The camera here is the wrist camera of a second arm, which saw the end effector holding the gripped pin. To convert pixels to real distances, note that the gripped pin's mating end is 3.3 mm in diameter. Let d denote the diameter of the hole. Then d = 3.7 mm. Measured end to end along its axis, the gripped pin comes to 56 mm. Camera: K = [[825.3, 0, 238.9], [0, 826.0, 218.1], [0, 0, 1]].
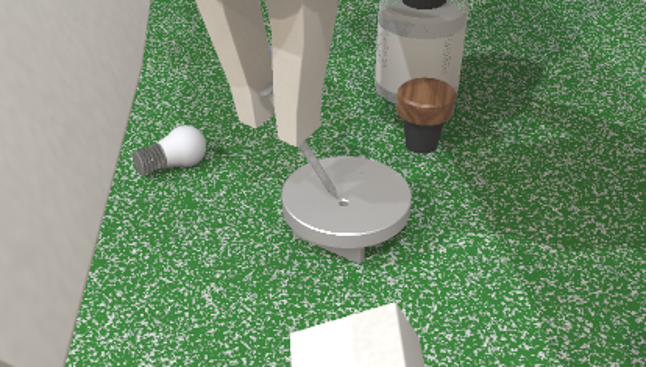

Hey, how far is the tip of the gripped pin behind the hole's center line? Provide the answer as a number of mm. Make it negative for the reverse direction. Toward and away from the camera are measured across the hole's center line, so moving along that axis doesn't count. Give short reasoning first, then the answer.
Lower end at (337, 198), hole at (343, 202)
Gap along the axis ≈ 0.3 mm
Pushed straight in, it lands at (337, 199)
Its miss has a component of 3.3 px away from the viewer
Scale that way ≈ 1.54 px/mm
Offset = 3.3 / 1.54 = 2.1 mm
Answer: 2.1
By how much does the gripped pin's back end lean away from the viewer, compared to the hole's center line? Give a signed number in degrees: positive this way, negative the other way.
3
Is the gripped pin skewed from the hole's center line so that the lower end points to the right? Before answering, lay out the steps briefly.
Lower end at (337, 198)
50 mm back along its center line: (275, 101)
If it were straight, that would be at (340, 90)
The difference has a component of 65.6 px to the left
At about 2.72 px/mm, that's 65.6 / 2.72 = 24.1 mm
Its back end leans asin(24.1 / 50) = 29° that way, so its lower end points to the right
Answer: Yes
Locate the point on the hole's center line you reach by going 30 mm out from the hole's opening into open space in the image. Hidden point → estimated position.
(345, 140)
